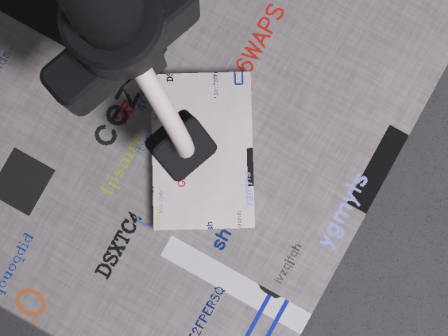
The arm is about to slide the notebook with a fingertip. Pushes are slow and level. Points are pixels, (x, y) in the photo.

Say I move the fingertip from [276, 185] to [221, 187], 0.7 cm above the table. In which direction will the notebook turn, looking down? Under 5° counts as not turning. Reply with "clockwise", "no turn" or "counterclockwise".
clockwise
